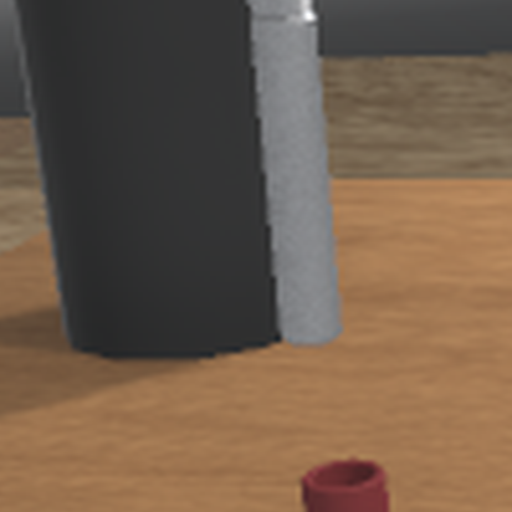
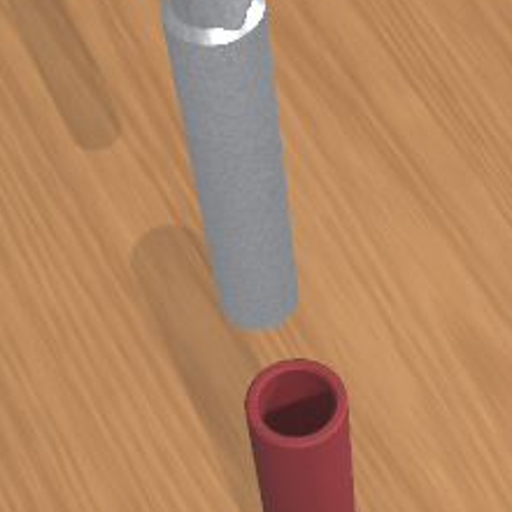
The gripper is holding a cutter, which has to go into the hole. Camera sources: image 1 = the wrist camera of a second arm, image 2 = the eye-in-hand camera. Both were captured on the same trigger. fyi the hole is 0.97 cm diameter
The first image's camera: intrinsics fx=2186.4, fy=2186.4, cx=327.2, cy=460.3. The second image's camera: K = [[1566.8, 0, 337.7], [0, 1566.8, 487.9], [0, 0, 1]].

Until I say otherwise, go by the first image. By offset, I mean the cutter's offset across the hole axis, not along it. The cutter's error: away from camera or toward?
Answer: Toward the camera.
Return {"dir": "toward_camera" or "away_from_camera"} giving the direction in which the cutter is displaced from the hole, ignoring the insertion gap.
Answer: {"dir": "toward_camera"}
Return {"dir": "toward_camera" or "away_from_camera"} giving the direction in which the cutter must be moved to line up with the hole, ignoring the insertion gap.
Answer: {"dir": "away_from_camera"}
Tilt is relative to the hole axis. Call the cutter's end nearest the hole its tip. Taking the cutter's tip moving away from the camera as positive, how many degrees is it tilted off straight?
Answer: 2°
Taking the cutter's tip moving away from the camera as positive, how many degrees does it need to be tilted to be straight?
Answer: -2°
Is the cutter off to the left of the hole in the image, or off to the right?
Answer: It's off to the left.
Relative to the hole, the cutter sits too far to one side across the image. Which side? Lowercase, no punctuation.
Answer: left
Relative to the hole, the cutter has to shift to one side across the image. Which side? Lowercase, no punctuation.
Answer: right
